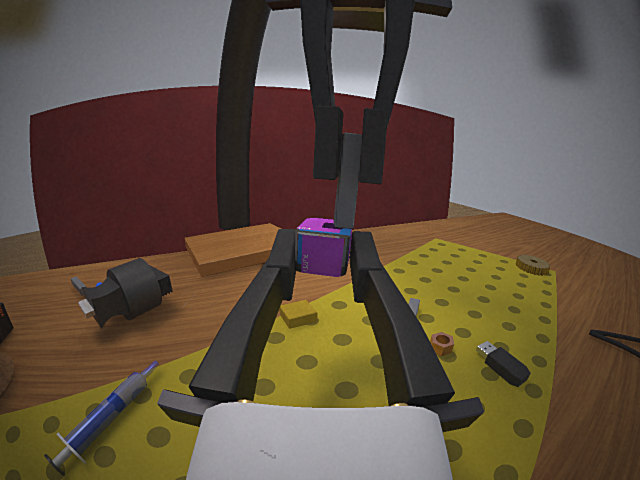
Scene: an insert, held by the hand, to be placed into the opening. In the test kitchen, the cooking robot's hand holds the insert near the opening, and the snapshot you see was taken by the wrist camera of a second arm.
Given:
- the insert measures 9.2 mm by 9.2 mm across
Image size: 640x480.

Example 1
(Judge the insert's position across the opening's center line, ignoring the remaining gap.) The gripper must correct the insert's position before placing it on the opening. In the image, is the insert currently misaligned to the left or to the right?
To the right

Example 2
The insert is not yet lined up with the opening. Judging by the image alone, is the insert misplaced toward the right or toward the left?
Toward the right

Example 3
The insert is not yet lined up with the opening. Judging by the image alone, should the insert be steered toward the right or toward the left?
Toward the left
